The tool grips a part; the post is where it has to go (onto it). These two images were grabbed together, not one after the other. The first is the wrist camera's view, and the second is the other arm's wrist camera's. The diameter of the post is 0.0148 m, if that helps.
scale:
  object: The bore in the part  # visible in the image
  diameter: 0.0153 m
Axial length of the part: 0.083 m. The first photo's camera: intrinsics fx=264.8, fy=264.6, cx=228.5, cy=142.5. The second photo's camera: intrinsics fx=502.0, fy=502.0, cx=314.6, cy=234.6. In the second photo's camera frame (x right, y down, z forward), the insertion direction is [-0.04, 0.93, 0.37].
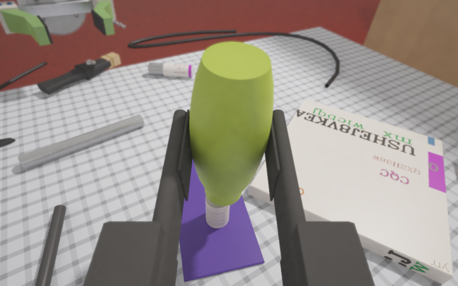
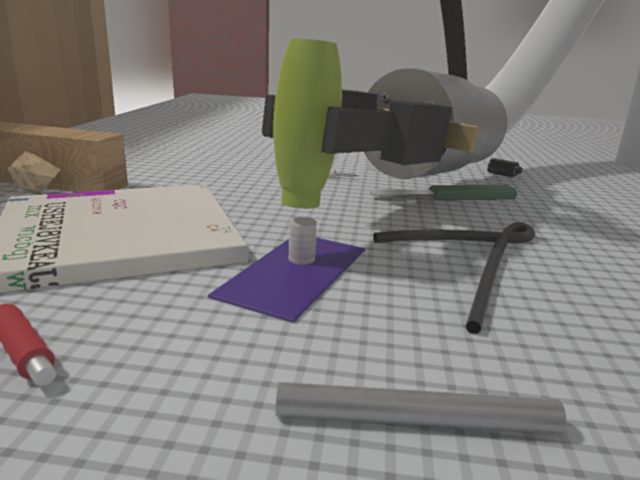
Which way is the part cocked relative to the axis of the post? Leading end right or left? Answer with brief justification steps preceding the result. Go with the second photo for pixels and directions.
Leading end at [300, 204]
50 mm back along its center line: [307, 109]
If it were straight, that would be at [303, 110]
The difference has a component of 4.3 px right
At about 1.96 px/mm, that's 4.3 / 1.96 = 2.2 mm
Its back end leans asin(2.2 / 50) = 3° that way, so its leading end points left
=> left
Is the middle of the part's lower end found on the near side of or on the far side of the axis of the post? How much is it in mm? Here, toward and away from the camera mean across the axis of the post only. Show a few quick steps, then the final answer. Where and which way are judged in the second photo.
The second photo: leading end at [300, 204], post at [303, 221]
The first photo: leading end at [223, 189], post at [217, 197]
Let g be the gap along the axis, d the offset away from the second photo's camera, and s the offset to the right in the second photo
s ≈ -1.9 mm
In the second photo it looks 9.4 mm out along the axis: 0.94 g + 0.35 d = 9.4
In the first photo it looks 4.6 mm out along the axis: 0.59 g - 0.63 d - 0.51 s = 4.6
Solving: g = 9.0 mm, d = 2.7 mm
=> 2.7 mm to the far side
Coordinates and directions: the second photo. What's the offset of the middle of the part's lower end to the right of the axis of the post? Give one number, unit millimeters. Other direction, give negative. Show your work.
Leading end at [300, 204], post at [303, 221]
Gap along the axis ≈ 9.0 mm
Pushed straight on, it lands at [299, 219]
Its miss has a component of 3.5 px left
Scale that way ≈ 1.83 px/mm
Offset = 3.5 / 1.83 = 1.9 mm
=> -1.9
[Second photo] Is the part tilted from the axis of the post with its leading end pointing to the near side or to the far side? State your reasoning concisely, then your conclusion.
If it were straight, the part would be seen about 72° from end-on
It's seen about 77° from end-on
Its back end leans 77 - 72 = 5° to the far side, so its leading end points to the near side
=> near side
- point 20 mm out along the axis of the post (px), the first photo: [218, 175]
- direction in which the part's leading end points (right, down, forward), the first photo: [-0.07, 0.66, 0.75]
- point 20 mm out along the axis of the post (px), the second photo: [304, 186]
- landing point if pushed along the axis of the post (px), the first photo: [223, 198]
